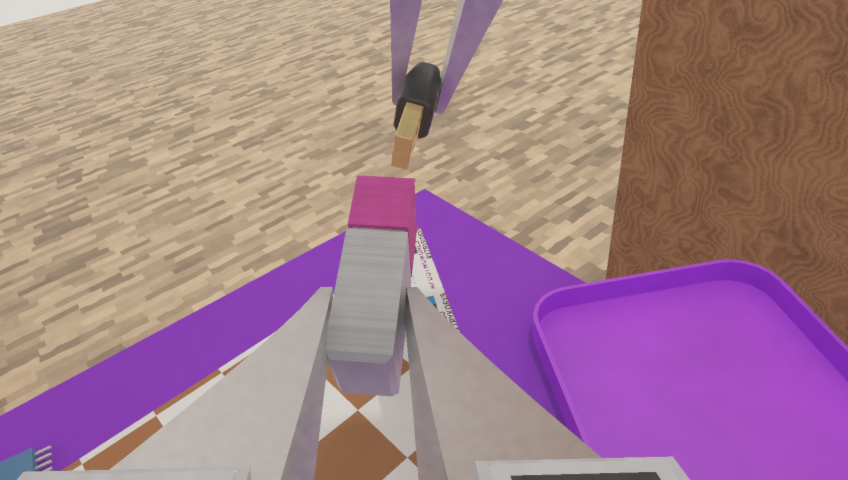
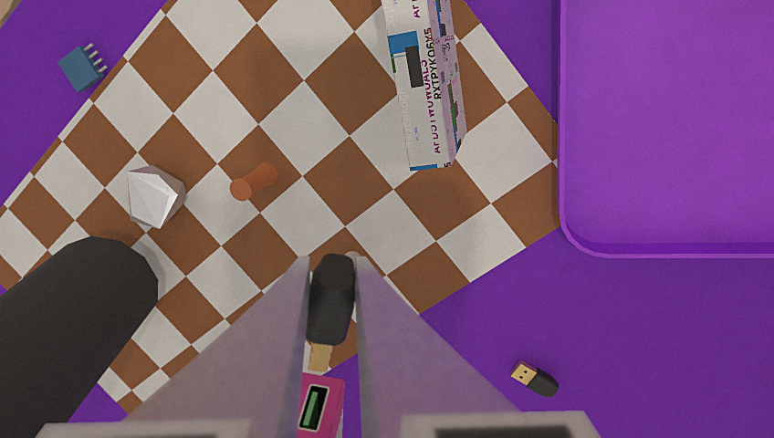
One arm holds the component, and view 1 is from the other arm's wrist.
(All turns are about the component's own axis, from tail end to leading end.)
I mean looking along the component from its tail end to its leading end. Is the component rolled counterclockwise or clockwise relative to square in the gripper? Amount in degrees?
3° clockwise
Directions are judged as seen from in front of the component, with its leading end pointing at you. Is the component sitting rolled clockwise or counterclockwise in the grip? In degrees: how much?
3° counterclockwise
